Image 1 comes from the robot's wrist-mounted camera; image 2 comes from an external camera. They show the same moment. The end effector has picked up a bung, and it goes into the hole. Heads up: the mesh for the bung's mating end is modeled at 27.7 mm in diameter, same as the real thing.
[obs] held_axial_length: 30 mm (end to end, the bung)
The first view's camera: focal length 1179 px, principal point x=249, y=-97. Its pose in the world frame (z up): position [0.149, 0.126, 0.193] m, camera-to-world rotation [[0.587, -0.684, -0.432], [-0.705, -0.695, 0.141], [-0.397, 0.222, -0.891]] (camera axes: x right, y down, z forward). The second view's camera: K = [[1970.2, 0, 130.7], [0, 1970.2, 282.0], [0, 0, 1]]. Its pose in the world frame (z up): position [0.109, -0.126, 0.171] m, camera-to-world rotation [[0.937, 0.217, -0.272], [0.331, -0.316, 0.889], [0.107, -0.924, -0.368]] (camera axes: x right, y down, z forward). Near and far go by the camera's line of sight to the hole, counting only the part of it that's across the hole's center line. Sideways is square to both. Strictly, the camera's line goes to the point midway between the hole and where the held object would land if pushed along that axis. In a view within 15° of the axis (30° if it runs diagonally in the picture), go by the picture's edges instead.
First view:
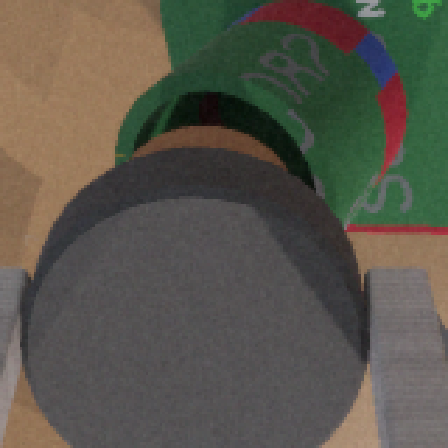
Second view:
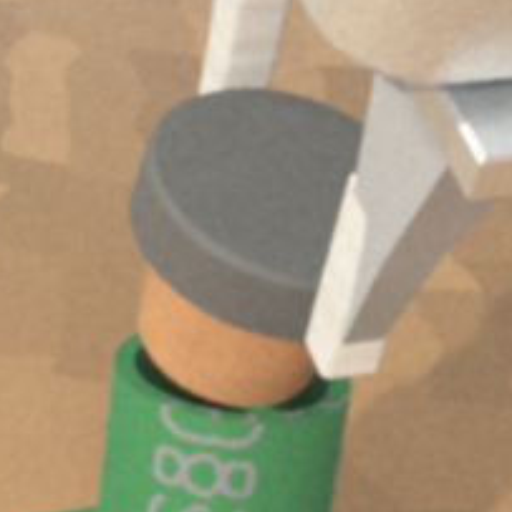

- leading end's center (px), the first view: x=204, y=214
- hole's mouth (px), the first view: x=221, y=187
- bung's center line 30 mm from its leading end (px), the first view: x=194, y=348
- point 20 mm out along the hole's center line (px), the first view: x=153, y=258
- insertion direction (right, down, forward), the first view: [0.40, -0.22, 0.89]
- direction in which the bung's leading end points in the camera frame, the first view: [0.00, -0.23, 0.97]
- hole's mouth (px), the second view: x=233, y=370
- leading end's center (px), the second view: x=228, y=336
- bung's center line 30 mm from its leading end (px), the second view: x=291, y=180
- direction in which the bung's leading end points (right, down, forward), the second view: [-0.24, 0.70, 0.68]
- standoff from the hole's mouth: 0.53 cm
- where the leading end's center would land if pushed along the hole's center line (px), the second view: x=223, y=370
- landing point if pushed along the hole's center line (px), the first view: x=221, y=197
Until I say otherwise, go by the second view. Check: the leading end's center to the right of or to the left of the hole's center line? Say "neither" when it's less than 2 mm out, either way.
neither
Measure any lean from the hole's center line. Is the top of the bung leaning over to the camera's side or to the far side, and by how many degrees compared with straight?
To the camera's side, 21 degrees.
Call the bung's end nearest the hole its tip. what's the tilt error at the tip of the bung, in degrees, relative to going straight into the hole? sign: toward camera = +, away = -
-21°
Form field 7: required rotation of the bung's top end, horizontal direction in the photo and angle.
Left, 10°
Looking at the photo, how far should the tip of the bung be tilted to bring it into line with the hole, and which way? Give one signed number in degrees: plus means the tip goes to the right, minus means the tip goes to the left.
10°
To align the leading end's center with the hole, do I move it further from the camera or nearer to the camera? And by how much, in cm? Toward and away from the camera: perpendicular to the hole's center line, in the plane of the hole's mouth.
further, 0.06 cm
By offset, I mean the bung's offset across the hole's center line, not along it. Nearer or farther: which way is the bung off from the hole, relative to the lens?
Nearer
